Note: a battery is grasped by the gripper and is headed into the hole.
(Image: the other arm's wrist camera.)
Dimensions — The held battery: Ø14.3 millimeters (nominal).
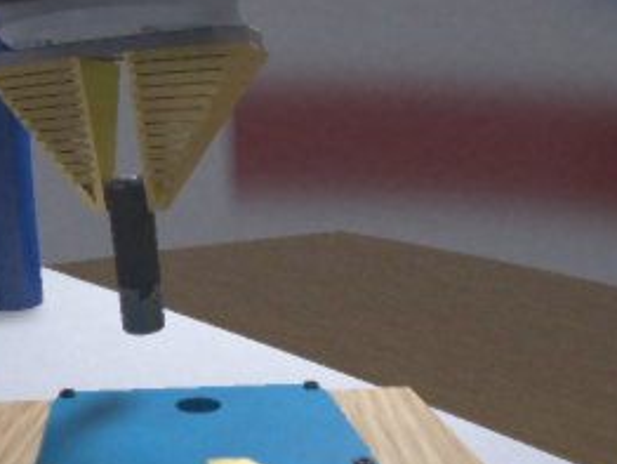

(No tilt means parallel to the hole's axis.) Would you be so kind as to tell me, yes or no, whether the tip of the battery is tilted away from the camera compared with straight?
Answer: Yes
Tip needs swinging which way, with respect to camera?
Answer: Toward the camera.
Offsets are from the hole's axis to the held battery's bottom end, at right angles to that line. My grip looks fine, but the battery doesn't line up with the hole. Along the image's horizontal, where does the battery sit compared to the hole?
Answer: To the left of it.
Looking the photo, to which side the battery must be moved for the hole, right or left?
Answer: Right
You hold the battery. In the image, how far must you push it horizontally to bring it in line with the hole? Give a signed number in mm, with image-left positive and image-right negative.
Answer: -17.2 mm
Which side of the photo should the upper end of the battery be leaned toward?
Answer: The right.
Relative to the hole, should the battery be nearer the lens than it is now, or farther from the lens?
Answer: Nearer
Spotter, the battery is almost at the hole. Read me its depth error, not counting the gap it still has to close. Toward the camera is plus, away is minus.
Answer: -19.3 mm
